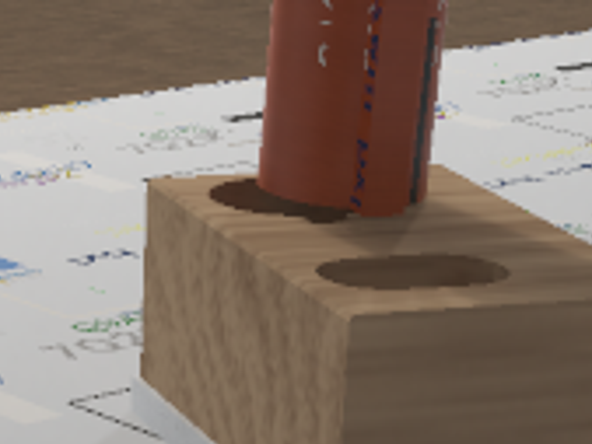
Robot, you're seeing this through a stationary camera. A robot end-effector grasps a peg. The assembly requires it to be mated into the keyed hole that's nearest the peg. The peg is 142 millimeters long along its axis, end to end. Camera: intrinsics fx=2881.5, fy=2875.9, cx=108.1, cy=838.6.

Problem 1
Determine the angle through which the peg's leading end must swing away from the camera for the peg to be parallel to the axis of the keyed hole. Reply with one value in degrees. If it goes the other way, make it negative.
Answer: 0
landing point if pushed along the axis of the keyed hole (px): [341, 198]
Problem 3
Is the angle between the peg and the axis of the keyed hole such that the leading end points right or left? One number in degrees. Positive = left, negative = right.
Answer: 2
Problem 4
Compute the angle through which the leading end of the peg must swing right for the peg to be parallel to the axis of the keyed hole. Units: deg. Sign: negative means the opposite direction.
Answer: 2
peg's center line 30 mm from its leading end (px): [355, 51]
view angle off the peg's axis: 77°
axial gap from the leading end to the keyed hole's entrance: 2 mm
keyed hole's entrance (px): [292, 196]
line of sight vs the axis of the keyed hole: 77°
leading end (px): [341, 187]
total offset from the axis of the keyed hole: 11 mm
